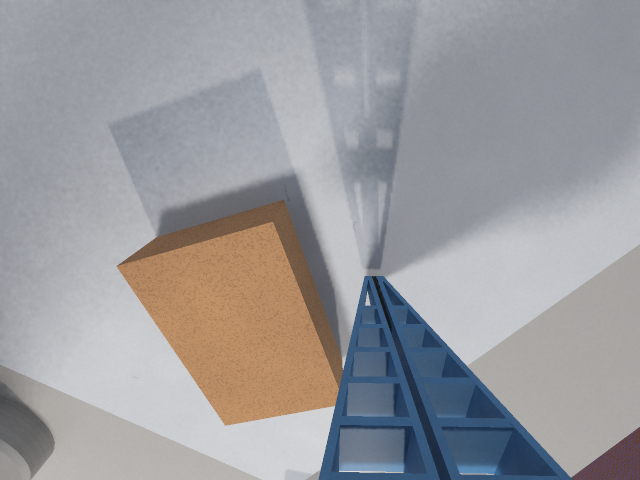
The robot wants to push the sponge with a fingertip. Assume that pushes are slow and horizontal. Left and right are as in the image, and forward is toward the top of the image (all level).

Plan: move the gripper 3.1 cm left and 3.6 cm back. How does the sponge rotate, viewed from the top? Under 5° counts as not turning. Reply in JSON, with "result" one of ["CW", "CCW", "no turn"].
{"result": "CW"}

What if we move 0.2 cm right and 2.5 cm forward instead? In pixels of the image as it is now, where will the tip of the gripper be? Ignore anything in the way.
[382, 233]

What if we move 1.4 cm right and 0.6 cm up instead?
[405, 288]
